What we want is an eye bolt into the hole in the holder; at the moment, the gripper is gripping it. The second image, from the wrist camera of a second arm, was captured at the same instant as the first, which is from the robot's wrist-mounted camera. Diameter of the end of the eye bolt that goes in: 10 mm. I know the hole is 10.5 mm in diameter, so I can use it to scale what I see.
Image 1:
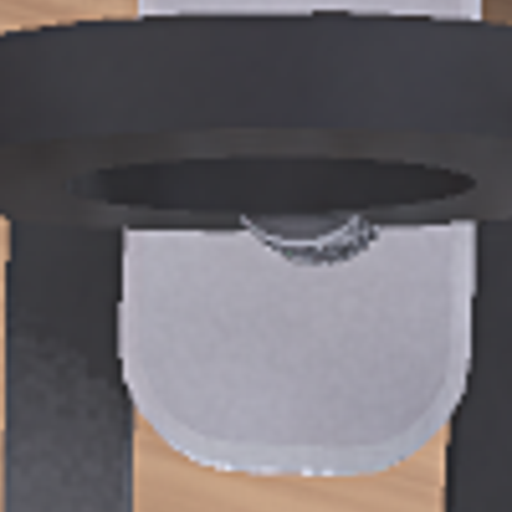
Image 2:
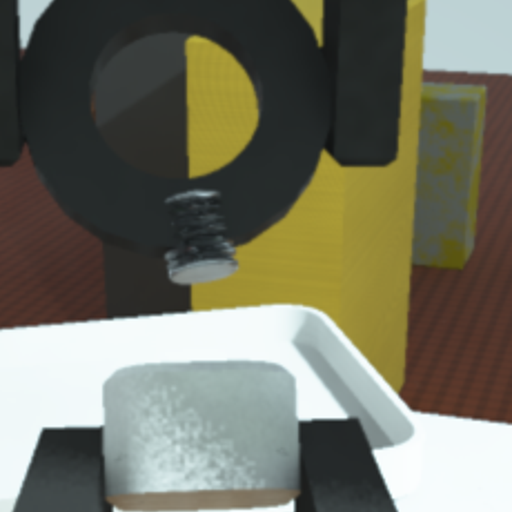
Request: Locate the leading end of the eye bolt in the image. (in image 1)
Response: [319, 191]

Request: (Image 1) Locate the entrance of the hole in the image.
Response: [317, 192]

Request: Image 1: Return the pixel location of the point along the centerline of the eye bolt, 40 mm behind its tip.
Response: [228, 89]

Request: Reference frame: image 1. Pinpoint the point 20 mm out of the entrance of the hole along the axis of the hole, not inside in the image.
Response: [321, 152]

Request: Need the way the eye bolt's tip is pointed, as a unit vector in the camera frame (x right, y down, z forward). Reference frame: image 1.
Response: [0.14, 0.18, 0.97]

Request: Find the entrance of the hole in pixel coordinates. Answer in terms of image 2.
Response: [208, 384]

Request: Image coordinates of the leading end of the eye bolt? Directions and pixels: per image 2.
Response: [204, 274]

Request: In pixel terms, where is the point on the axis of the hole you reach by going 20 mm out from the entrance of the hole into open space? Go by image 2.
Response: [203, 241]

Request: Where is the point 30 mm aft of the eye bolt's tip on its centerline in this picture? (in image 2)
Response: [169, 66]

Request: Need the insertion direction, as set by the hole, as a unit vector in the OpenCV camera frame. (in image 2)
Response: [0.04, 0.99, -0.11]

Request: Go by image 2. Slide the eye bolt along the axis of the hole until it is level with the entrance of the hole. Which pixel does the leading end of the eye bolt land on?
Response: [208, 381]

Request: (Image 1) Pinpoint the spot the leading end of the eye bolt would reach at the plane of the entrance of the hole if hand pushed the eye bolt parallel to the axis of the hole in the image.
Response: [316, 218]

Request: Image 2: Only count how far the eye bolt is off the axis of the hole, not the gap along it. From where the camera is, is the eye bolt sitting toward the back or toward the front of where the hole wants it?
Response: front

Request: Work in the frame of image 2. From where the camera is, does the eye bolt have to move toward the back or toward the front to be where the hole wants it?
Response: back

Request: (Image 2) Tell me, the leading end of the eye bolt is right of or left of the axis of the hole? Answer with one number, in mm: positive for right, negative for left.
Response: 0.0

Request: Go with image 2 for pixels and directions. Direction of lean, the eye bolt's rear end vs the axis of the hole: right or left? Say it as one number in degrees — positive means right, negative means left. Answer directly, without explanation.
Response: -8
